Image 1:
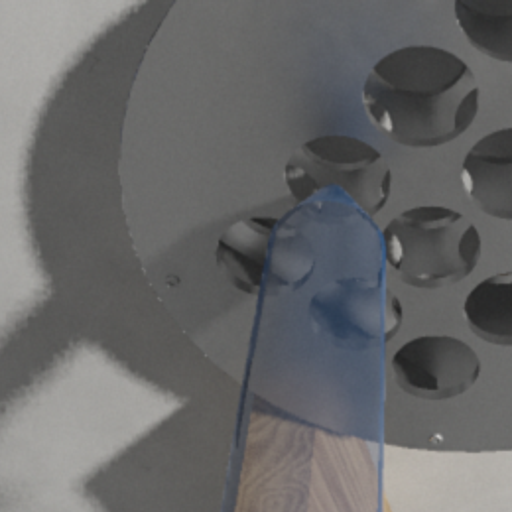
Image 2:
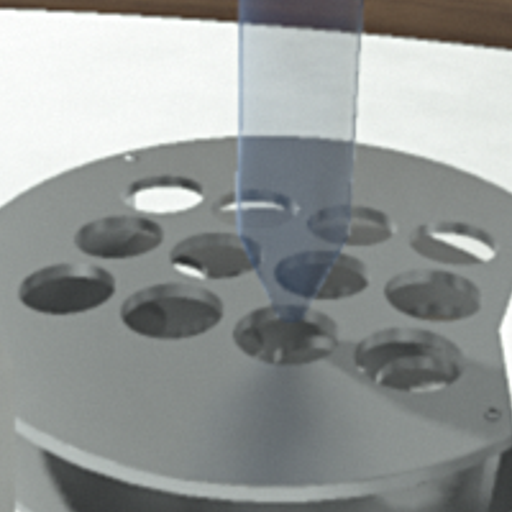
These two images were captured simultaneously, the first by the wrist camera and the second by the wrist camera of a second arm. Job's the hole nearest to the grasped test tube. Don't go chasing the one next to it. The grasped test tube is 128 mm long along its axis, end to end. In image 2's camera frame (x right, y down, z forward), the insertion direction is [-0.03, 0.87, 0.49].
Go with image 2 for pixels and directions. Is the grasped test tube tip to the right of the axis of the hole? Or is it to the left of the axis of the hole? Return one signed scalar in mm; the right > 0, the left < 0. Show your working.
Tip at (290, 315), hole at (287, 333)
Gap along the axis ≈ 6.2 mm
Pushed straight in, it lands at (290, 335)
Its miss has a component of 3.0 px to the right
Scale that way ≈ 3.8 px/mm
Offset = 3.0 / 3.8 = 0.8 mm
=> 0.8

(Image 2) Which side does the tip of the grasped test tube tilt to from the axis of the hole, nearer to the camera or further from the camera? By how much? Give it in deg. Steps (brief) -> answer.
If it were straight, the grasped test tube would be seen about 57° from end-on
It's seen about 58° from end-on
Its rear end leans 58 - 57 = 1° further from the camera, so its tip points nearer to the camera
=> Nearer, 1°

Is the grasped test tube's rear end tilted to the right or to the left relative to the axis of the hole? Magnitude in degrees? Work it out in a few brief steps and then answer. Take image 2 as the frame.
Tip at (290, 315)
50 mm back along its center line: (296, 135)
If it were straight, that would be at (295, 135)
The difference has a component of 0.6 px to the right
At about 4.26 px/mm, that's 0.6 / 4.26 = 0.1 mm
Its rear end leans asin(0.1 / 50) = 0° that way
=> 0°
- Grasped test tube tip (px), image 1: (332, 195)
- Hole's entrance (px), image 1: (337, 182)
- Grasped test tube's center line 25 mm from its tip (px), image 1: (326, 250)
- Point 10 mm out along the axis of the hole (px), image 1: (334, 201)
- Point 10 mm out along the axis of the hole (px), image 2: (287, 301)
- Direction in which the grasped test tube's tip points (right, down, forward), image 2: [-0.04, 0.88, 0.48]
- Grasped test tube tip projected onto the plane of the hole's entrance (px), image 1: (333, 183)

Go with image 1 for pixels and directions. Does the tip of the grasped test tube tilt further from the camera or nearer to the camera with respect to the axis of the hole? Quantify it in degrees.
0°

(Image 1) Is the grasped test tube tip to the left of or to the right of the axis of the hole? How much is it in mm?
Left, 0.9 mm

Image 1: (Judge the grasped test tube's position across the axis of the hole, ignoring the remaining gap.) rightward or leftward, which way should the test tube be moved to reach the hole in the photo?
rightward
